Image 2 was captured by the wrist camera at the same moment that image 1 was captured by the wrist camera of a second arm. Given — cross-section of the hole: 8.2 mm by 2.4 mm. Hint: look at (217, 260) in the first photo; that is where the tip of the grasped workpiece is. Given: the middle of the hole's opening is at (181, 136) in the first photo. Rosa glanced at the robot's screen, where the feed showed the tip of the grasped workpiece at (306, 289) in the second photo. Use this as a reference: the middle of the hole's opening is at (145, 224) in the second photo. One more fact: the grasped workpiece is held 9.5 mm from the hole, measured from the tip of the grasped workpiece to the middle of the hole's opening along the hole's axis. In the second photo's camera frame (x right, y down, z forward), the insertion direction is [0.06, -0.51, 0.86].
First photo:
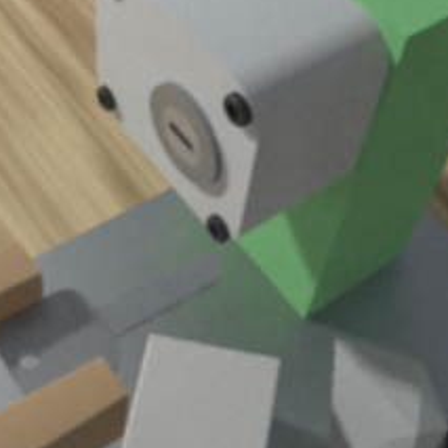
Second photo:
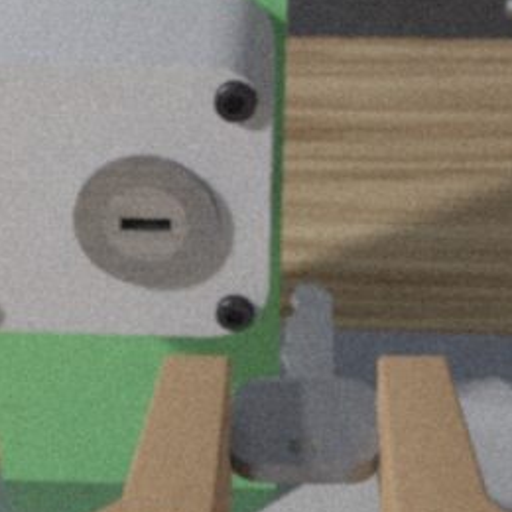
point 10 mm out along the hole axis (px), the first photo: (141, 156)
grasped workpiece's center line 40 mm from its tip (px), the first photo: (37, 357)
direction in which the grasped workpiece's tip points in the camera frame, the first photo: [0.83, -0.40, 0.39]
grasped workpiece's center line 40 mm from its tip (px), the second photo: (304, 447)
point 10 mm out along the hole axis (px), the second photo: (138, 257)
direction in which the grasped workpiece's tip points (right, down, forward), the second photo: [0.07, -0.48, 0.88]
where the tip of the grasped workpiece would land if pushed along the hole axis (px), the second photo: (306, 257)
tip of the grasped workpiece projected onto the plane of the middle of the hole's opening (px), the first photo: (255, 238)
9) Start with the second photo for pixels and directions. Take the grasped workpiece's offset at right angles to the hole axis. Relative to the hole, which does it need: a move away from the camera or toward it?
toward
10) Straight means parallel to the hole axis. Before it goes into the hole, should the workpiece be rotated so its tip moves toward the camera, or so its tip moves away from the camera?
It should be rotated so its tip moves toward the camera.
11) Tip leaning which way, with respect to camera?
Away from the camera.
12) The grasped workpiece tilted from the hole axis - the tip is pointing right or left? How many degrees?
right, 0.7 deg
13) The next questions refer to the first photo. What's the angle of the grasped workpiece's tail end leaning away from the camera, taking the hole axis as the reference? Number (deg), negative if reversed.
-1.6
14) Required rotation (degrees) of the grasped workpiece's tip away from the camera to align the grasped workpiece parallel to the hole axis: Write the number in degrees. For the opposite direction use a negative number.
-1.6
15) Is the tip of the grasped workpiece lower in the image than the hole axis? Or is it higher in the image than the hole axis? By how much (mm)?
lower, 25.5 mm
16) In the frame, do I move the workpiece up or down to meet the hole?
up
